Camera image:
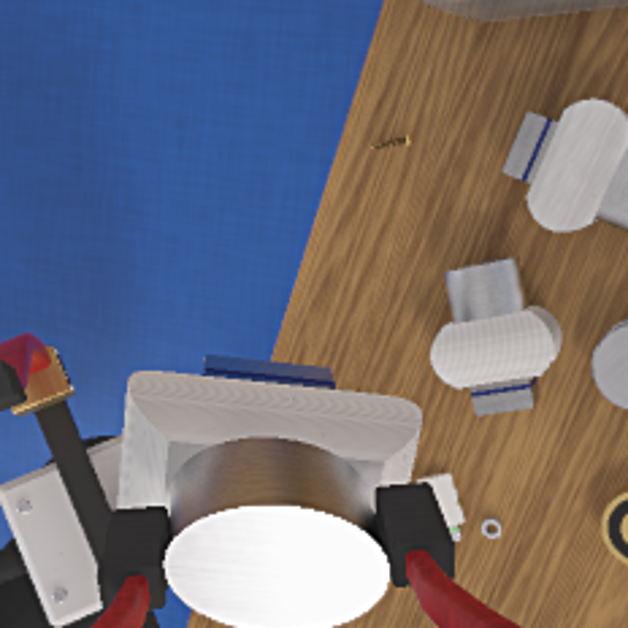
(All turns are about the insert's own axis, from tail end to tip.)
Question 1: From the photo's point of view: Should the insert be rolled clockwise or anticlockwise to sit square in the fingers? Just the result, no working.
anticlockwise
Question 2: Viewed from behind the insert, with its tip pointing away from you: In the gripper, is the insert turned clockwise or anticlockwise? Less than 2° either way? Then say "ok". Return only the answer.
clockwise
